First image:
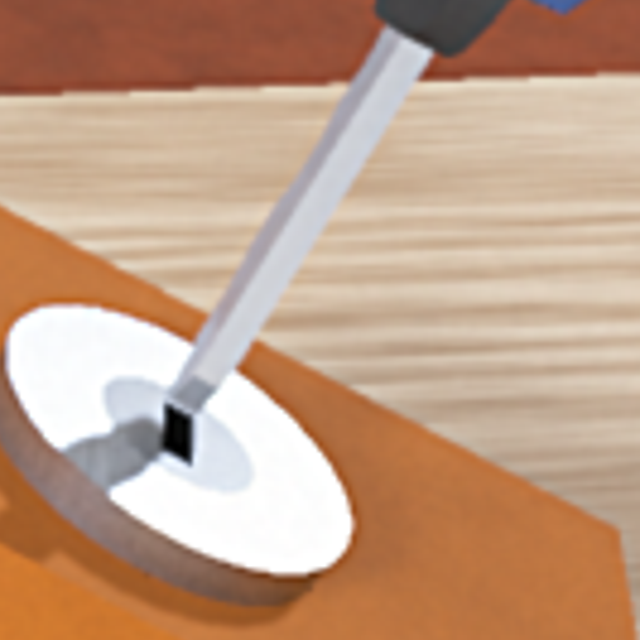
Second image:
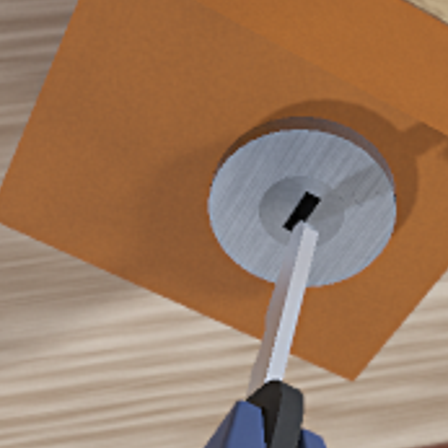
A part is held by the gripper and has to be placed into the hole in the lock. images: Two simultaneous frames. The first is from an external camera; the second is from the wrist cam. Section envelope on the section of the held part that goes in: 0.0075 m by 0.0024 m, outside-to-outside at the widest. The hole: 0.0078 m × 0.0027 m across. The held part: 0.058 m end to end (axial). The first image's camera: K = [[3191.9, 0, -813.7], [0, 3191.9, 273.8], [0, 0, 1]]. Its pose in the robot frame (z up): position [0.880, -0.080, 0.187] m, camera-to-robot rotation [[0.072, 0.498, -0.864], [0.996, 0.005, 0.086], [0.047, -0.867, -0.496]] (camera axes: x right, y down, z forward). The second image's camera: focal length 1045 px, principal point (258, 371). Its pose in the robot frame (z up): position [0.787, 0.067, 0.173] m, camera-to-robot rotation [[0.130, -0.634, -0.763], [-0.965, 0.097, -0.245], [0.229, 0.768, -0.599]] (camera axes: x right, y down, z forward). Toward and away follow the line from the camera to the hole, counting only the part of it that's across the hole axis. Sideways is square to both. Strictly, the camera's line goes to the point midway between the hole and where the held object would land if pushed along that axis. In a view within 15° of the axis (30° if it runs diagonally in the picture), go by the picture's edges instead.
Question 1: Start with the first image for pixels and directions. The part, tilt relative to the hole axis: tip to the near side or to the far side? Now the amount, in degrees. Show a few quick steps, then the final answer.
If it were straight, the part would be seen about 64° from end-on
It's seen about 81° from end-on
Its tail end leans 81 - 64 = 17° to the far side, so its tip points to the near side
Answer: Near side, 17°
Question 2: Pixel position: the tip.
(180, 403)
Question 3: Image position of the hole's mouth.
(178, 434)
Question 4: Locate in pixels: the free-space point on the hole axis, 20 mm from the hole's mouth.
(324, 238)
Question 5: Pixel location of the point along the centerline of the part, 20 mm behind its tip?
(320, 180)
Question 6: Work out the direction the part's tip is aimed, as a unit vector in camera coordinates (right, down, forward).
[-0.44, 0.86, 0.26]
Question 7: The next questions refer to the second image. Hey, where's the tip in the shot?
(303, 227)
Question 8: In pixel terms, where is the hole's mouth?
(301, 213)
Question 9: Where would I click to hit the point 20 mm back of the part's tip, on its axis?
(277, 330)
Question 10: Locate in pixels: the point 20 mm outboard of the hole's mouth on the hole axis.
(294, 291)
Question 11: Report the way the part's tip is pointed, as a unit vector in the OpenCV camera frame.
[0.22, -0.83, 0.51]
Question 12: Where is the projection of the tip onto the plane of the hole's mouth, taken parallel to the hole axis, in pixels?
(304, 219)
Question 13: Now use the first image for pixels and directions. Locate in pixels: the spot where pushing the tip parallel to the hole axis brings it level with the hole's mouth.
(167, 422)
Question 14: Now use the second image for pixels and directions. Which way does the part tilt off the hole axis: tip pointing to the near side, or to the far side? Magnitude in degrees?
Near side, 16°
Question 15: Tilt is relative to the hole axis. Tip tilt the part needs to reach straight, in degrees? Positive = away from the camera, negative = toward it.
+16°
